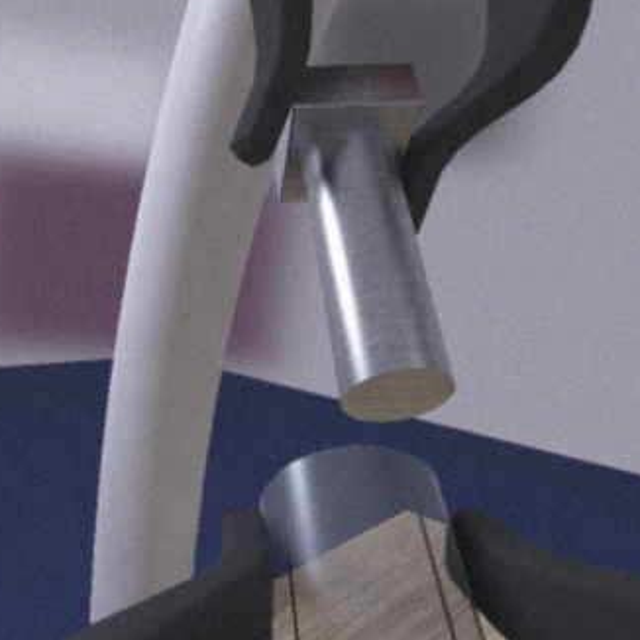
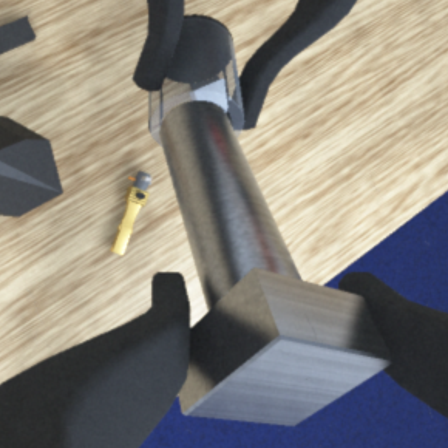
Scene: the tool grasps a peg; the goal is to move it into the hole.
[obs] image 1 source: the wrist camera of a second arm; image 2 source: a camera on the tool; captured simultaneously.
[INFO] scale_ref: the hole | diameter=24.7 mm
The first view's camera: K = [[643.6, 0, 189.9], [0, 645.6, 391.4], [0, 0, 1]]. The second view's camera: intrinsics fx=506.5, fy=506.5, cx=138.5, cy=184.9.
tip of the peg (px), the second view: (194, 129)
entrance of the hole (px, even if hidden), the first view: (347, 499)
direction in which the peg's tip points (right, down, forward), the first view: [0.03, 0.87, -0.49]
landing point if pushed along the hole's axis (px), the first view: (415, 461)
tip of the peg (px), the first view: (397, 396)
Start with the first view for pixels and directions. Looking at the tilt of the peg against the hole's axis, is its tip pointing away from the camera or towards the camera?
away
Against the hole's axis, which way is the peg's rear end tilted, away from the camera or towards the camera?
towards
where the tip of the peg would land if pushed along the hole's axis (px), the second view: (191, 93)
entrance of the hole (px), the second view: (196, 125)
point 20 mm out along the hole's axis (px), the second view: (199, 172)
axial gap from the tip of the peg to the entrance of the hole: 15 mm
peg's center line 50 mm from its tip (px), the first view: (356, 205)
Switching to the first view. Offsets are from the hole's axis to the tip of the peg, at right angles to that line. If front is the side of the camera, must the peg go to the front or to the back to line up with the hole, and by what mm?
To the back, 8 mm.
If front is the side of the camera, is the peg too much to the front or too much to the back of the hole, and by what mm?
Too much to the front, 8 mm.
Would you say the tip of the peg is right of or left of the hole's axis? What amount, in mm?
right, 13 mm
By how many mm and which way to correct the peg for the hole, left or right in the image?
13 mm left
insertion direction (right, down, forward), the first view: [-0.01, 0.73, -0.69]
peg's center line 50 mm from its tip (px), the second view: (241, 260)
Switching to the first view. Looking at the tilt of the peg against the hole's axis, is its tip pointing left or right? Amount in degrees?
left, 2.4°
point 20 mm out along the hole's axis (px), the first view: (332, 419)
